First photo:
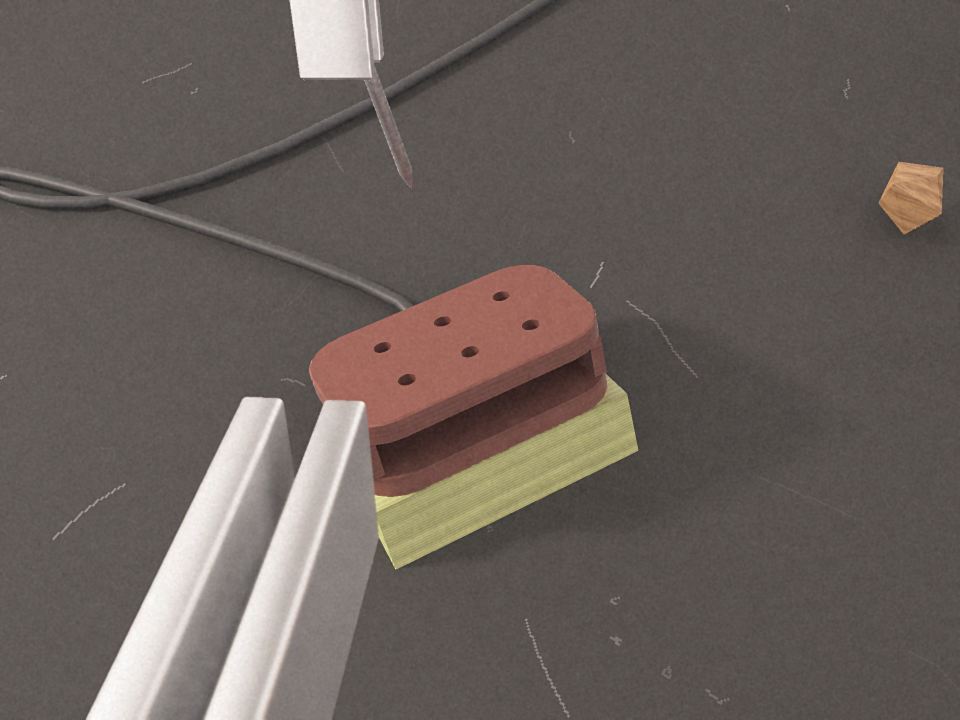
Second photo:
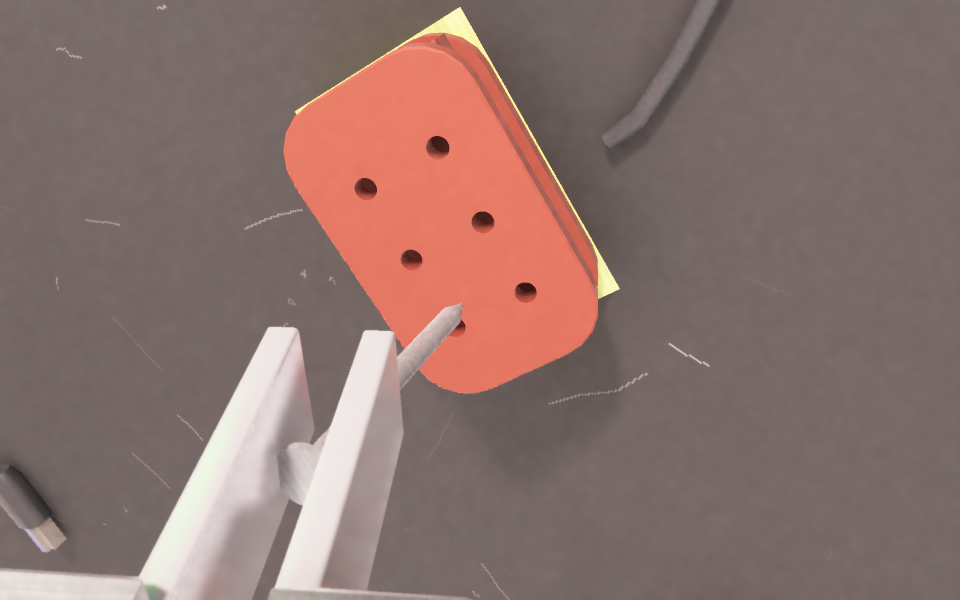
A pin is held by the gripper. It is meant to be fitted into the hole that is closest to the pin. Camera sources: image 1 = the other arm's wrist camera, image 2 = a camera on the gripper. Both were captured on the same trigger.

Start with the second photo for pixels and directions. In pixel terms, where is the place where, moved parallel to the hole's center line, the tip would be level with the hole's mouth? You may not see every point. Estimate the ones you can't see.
(490, 226)
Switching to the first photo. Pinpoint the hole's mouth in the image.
(442, 321)
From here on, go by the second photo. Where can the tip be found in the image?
(461, 304)
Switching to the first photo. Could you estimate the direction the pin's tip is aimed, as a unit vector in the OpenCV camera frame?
[0.23, 0.66, 0.71]
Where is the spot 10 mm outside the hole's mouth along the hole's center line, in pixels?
(432, 284)
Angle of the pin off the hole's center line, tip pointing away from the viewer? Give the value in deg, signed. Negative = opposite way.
10
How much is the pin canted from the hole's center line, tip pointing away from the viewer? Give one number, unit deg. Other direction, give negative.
10
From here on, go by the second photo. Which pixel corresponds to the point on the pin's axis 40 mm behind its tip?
(320, 458)
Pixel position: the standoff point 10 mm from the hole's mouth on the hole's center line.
(475, 242)
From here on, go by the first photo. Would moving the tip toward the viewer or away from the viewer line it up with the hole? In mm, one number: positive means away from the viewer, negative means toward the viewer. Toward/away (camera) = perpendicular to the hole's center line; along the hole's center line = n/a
-1.1
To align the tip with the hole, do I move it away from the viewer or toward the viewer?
toward
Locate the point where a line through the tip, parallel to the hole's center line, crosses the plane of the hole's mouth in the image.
(445, 317)
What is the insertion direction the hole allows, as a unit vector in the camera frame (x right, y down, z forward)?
[0.19, 0.80, 0.58]
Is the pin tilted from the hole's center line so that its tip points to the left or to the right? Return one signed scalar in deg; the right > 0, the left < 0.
5
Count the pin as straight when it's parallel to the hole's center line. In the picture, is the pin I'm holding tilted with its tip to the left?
No
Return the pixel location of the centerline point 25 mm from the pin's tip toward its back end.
(375, 88)
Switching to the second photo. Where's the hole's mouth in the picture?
(482, 222)
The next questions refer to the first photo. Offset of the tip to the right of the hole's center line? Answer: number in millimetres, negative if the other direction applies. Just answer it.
0.9
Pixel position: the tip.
(411, 188)
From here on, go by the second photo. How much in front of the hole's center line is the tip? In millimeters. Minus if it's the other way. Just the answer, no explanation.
-0.1
